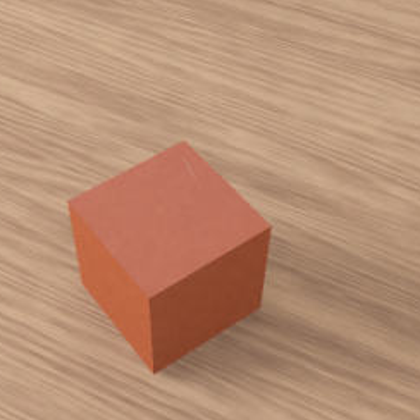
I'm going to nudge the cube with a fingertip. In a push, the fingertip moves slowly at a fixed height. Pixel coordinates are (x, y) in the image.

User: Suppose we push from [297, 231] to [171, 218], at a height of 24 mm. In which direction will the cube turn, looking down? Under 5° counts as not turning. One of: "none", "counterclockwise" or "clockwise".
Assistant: counterclockwise
